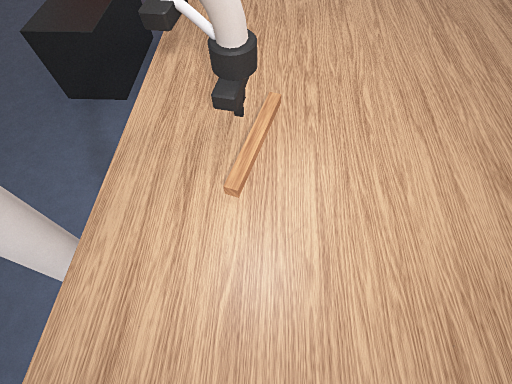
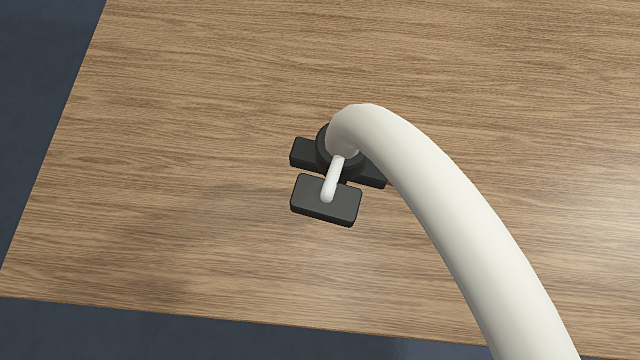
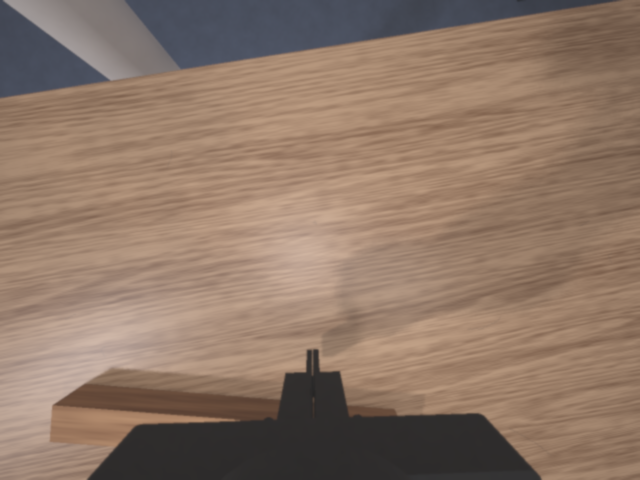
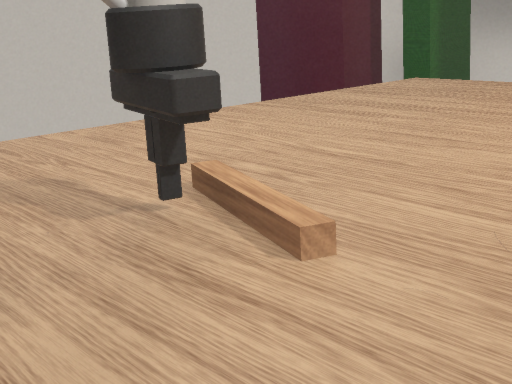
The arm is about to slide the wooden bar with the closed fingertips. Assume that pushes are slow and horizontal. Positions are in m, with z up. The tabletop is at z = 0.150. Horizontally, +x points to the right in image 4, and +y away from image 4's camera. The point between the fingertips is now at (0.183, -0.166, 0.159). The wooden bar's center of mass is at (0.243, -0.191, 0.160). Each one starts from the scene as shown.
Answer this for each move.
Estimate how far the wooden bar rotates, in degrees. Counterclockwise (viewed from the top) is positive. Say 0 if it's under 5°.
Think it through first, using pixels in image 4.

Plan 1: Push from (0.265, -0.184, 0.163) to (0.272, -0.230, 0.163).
Center of mass: (250, 200)
Path: (281, 193) to (293, 209)
Looking along the push, its line passes 0.023 m left of the center of mass.
The fingertip meets that side 77° from head-on, so it slides along it, and the force ends up near the center of mass.
Answer: 0

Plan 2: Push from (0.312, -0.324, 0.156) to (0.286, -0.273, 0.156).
Center of mass: (250, 200)
Path: (377, 265) to (321, 239)
The line of the push goes through the center of mass.
That leaves almost no lever to turn it.
Answer: 0

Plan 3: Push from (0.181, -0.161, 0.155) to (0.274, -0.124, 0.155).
Center of mass: (250, 200)
Path: (169, 202) to (290, 184)
Looking along the push, its line passes 0.051 m left of the center of mass.
Pushing on the left turns it clockwise.
Answer: -34

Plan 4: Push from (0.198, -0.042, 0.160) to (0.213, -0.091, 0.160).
Center of mass: (250, 200)
Path: (202, 162) to (216, 173)
The line of the push goes through the center of mass.
That leaves almost no lever to turn it.
Answer: 0
